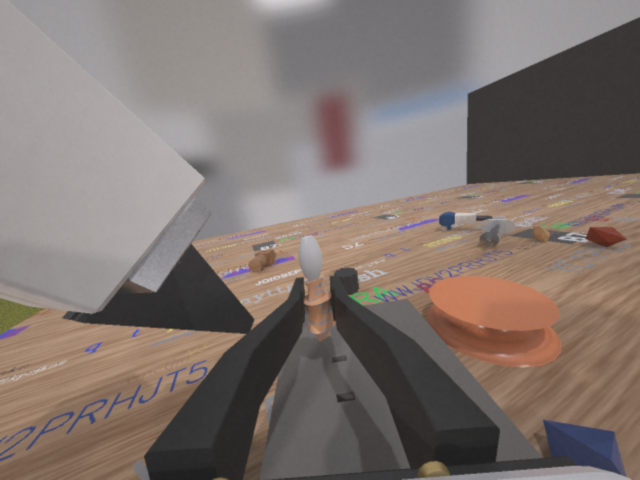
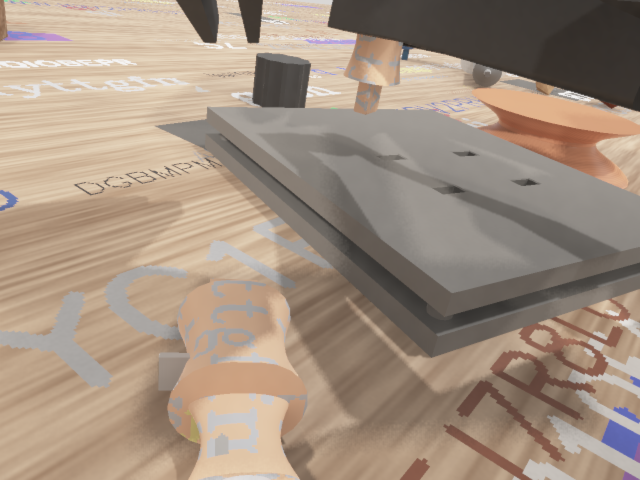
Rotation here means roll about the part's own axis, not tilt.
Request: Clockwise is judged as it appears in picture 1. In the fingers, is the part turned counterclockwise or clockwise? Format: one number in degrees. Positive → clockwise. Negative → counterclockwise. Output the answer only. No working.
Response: -30
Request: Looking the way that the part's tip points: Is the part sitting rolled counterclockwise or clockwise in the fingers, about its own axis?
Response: Counterclockwise
